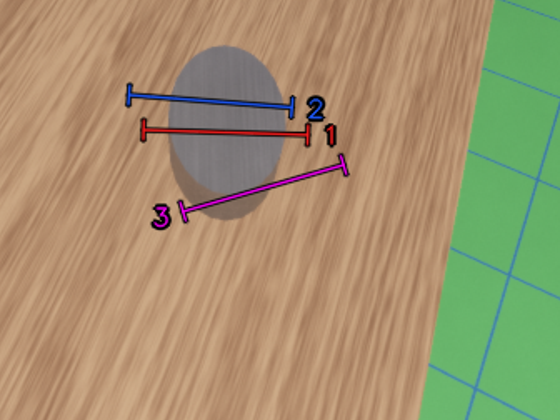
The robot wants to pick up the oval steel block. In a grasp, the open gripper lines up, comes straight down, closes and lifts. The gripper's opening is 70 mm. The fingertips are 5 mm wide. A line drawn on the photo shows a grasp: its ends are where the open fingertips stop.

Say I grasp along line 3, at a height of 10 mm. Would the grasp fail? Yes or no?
Yes
